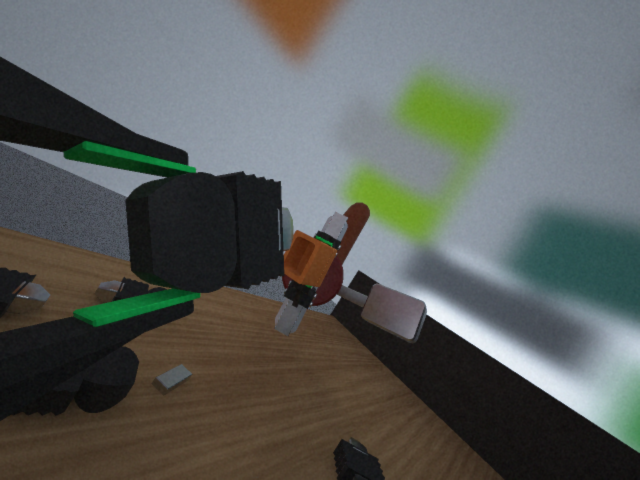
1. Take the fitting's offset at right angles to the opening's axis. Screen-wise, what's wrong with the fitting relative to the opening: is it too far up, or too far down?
It's too far up on the screen.
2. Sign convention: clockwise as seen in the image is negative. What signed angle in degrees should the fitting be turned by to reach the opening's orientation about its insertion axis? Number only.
-22.1
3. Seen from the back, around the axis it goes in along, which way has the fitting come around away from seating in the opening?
Counterclockwise
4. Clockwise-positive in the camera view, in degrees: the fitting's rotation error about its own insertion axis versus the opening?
-22.1°
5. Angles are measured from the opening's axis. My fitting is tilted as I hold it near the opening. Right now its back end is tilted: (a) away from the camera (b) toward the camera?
b
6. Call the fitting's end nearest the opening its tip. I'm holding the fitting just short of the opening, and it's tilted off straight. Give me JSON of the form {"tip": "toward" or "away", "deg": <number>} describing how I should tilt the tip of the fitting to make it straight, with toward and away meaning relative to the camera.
{"tip": "toward", "deg": 9.5}
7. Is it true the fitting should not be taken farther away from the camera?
No
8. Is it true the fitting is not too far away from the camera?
Yes
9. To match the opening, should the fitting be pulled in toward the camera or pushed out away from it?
Pushed out
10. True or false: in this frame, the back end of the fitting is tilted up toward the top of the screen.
False
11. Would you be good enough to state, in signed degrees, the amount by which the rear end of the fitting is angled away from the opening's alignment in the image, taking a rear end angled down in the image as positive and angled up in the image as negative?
+17.2°
